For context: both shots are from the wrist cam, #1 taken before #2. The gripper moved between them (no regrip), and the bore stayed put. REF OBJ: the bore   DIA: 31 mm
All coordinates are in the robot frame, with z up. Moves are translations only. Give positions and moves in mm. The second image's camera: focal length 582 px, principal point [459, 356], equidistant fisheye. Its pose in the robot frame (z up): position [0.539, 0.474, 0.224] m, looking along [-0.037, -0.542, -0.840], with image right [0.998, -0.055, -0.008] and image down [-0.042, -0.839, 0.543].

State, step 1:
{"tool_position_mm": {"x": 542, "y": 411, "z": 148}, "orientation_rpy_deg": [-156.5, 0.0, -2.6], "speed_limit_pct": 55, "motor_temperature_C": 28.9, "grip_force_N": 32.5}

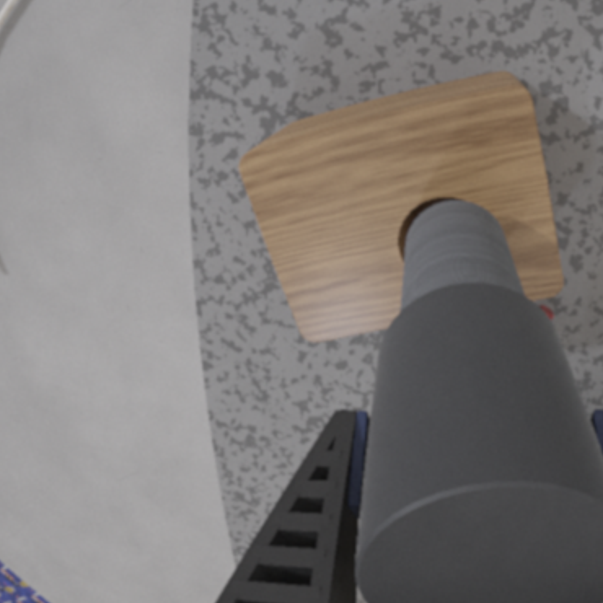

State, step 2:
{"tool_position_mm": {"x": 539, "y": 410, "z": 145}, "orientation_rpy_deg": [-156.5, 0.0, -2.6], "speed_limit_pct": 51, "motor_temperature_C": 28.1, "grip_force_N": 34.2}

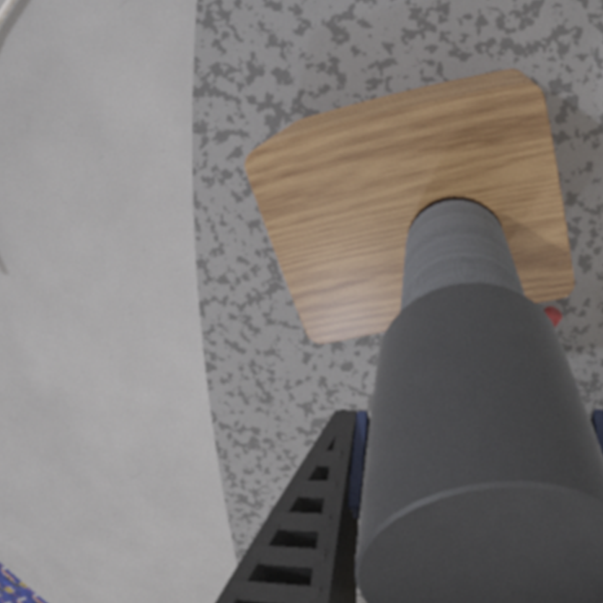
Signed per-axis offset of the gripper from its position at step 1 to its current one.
{"x": -3, "y": -1, "z": -3}

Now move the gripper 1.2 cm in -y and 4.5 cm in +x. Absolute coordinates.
{"x": 584, "y": 398, "z": 145}
